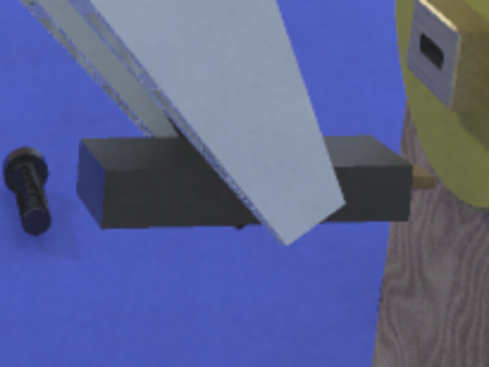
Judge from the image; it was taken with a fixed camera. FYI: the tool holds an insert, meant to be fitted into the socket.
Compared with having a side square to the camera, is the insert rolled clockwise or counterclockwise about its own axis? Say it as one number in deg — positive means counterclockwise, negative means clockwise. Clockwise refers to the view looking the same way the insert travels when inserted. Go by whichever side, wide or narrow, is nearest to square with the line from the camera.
-15

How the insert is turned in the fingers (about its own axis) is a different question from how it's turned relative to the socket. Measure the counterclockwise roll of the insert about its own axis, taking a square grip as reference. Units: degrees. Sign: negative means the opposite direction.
-11

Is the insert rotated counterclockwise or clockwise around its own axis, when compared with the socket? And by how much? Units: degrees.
counterclockwise, 8°

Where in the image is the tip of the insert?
(425, 176)

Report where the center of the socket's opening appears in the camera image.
(431, 51)

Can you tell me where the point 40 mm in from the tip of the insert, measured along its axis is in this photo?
(146, 181)

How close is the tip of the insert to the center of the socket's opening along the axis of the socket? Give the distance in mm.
0.2 mm

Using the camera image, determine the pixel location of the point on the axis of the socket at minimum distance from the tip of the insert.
(430, 51)

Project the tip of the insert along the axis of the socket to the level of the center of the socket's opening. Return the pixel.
(426, 176)
